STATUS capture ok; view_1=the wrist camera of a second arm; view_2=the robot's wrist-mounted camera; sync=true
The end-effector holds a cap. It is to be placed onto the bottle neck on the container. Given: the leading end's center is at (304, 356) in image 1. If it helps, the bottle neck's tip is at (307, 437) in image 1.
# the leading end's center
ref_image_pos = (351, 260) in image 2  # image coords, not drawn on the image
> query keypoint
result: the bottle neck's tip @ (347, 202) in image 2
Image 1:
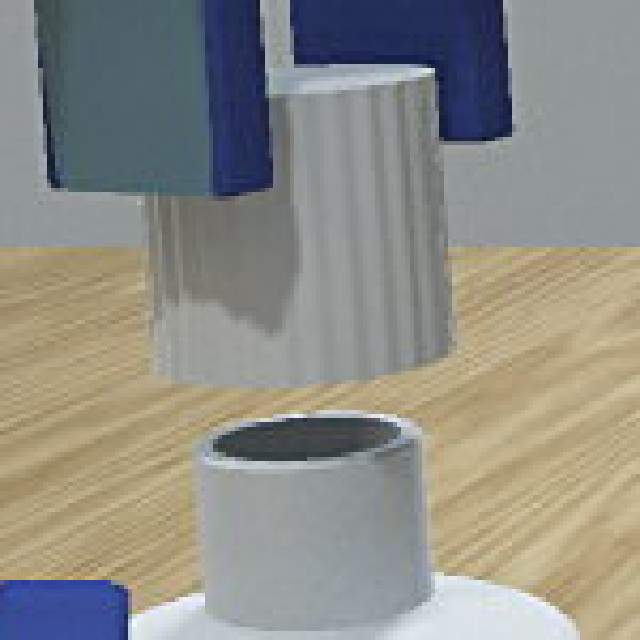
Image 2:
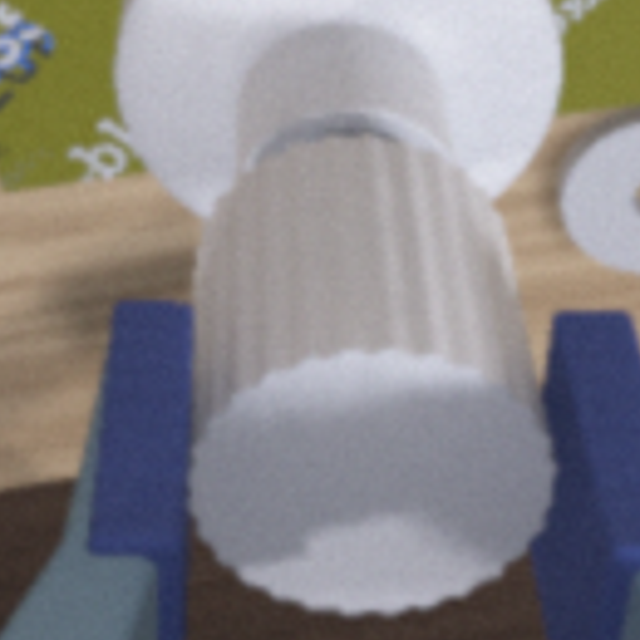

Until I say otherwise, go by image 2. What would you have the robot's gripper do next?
It's lined up and straight, so guide it straight on.
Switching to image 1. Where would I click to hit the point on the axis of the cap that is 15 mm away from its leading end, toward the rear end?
(292, 206)
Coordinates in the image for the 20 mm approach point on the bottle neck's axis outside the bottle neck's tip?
(291, 238)
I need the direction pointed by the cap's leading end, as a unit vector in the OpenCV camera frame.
[0.08, 1.00, -0.01]
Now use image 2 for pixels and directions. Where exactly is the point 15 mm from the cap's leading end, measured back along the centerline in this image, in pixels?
(361, 374)
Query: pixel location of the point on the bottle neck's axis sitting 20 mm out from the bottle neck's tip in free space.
(359, 343)
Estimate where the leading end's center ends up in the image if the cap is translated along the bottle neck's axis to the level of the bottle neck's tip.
(347, 206)
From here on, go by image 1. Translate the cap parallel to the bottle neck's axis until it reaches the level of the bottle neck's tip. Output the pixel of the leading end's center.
(310, 438)
